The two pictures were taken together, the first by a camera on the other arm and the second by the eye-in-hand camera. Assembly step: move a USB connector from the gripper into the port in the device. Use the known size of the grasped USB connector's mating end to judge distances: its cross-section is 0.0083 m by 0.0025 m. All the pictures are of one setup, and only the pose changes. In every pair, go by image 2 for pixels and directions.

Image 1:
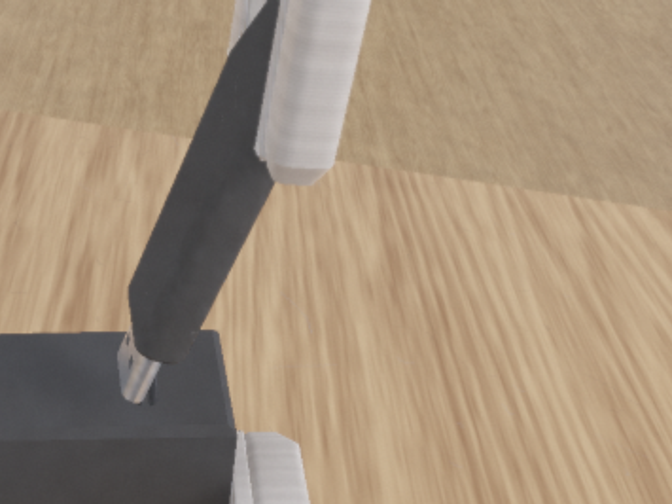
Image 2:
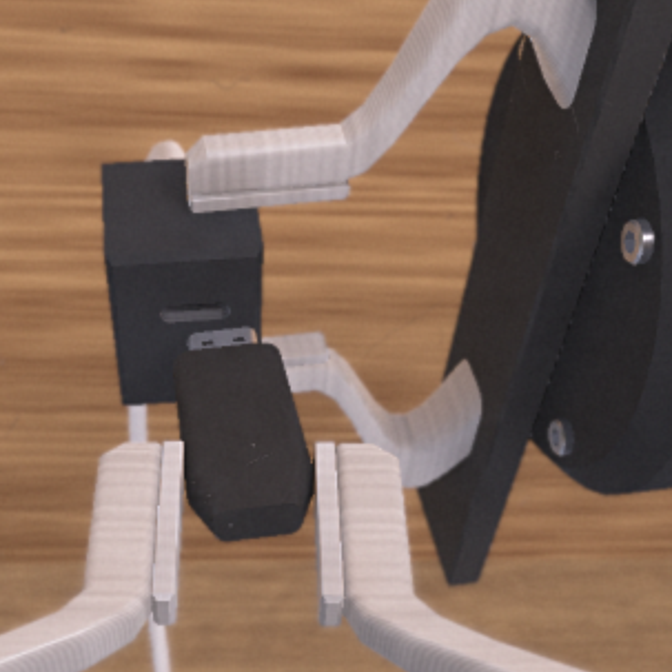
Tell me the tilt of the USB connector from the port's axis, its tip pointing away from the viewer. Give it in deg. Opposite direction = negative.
20
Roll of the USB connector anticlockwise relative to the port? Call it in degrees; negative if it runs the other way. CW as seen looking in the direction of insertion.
3
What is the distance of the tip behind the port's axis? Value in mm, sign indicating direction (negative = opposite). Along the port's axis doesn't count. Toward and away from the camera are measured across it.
2
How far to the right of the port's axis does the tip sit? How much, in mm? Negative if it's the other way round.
3
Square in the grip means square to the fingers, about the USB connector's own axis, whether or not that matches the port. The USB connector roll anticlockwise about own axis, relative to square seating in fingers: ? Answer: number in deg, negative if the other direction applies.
4
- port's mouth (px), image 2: (195,312)
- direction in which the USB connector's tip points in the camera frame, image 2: [-0.08, -0.54, 0.84]

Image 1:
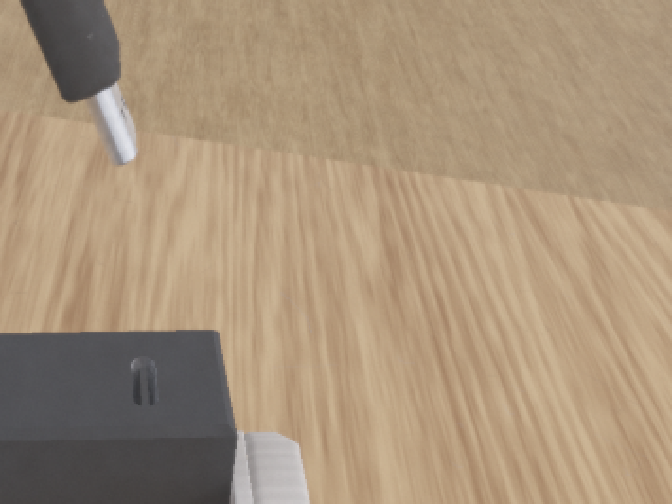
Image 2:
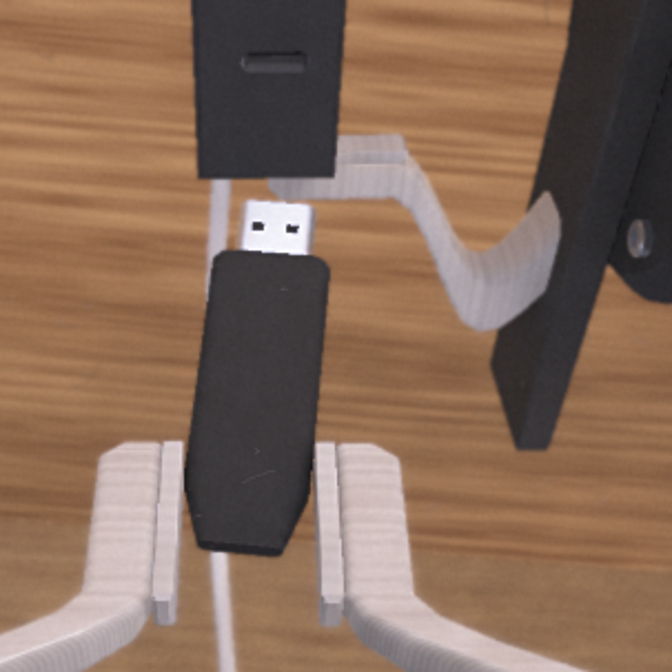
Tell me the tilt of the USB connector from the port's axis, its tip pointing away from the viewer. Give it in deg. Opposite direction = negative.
-22
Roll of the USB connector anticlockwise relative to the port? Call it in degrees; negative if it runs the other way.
0
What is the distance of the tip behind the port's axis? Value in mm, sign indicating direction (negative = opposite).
2
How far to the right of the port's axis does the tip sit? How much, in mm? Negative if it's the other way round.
0
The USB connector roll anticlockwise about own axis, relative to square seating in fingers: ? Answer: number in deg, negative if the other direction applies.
1
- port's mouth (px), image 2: (276,62)
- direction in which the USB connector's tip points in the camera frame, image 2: [0.11, -0.94, 0.33]
